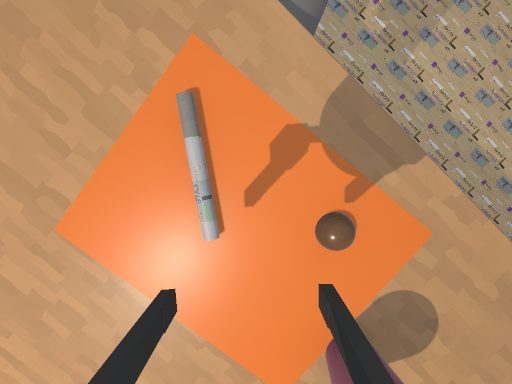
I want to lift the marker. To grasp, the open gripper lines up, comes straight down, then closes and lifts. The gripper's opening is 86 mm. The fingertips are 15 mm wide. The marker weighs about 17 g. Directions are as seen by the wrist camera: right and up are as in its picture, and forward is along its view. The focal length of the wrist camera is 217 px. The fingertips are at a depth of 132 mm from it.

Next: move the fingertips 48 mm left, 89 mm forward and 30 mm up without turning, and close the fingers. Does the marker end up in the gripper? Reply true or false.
true

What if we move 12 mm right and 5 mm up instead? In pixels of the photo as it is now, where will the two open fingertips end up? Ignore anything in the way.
(196, 291) and (339, 286)

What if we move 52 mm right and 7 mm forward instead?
(261, 294) and (396, 289)
